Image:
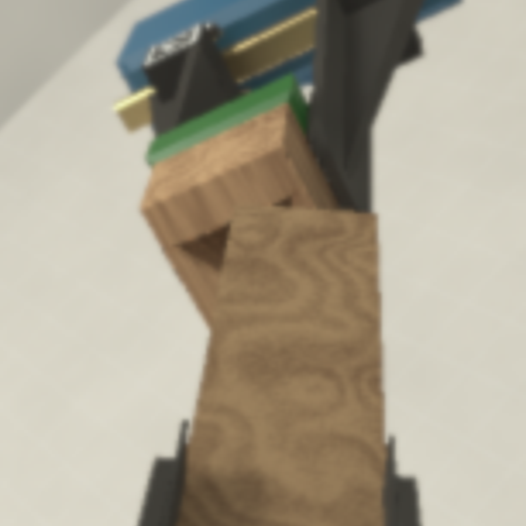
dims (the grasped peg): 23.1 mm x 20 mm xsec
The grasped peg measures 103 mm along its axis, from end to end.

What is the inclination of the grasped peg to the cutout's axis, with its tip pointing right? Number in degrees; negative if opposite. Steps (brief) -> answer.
Tip at [303, 246]
50 mm back along its center line: [290, 404]
If it were straight, that would be at [291, 404]
The difference has a component of 1.0 px left
At about 7.58 px/mm, that's 1.0 / 7.58 = 0.1 mm
Its back end leans asin(0.1 / 50) = 0° that way
Answer: 0

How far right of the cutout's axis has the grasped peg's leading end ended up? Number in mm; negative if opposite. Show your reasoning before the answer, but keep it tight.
Tip at [303, 246], cutout at [251, 254]
Gap along the axis ≈ 23.9 mm
Pushed straight in, it lands at [307, 190]
Its miss has a component of 48.9 px right
Scale that way ≈ 5.54 px/mm
Offset = 48.9 / 5.54 = 8.8 mm
Answer: 8.8

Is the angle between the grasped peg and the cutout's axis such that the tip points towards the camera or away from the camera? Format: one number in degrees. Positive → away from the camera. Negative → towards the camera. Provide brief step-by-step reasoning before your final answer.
Tip at [303, 246]
50 mm back along its center line: [290, 404]
If it were straight, that would be at [291, 404]
The difference has a component of 0.8 px towards the camera
At about 6.49 px/mm, that's 0.8 / 6.49 = 0.1 mm
Its back end leans asin(0.1 / 50) = 0° that way
Answer: 0

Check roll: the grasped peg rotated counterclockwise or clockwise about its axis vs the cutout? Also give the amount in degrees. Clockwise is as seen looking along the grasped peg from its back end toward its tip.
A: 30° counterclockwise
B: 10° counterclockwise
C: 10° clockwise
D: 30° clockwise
D

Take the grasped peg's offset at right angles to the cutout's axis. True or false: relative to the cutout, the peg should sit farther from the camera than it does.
True

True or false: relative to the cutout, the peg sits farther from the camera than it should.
False

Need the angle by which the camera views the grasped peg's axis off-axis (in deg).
25
